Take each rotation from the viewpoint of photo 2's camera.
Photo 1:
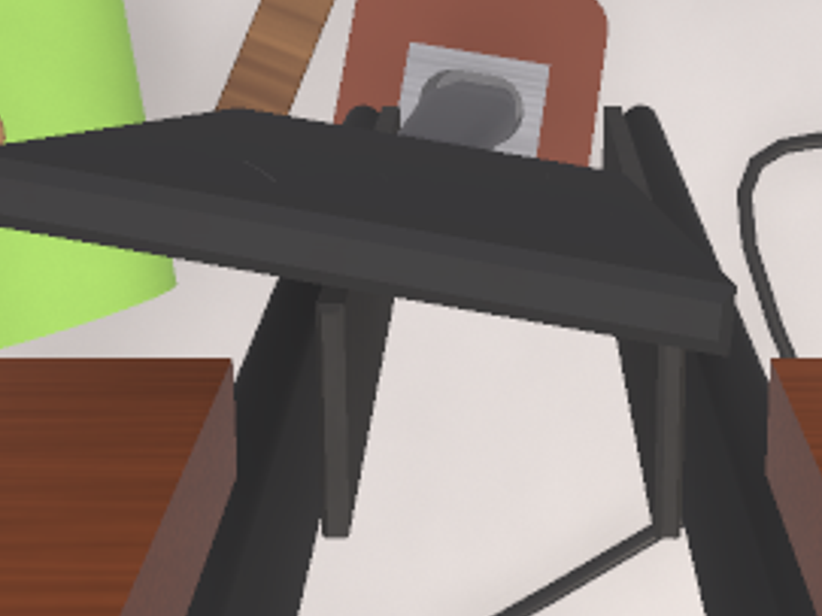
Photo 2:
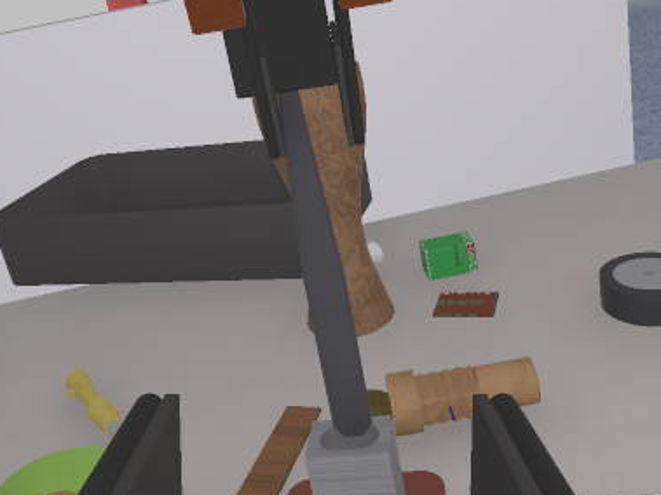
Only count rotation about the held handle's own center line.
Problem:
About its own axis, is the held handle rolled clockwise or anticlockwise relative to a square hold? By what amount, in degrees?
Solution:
clockwise, 9°

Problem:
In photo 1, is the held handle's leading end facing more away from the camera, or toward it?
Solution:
away

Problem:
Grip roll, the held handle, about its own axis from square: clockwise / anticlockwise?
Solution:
clockwise
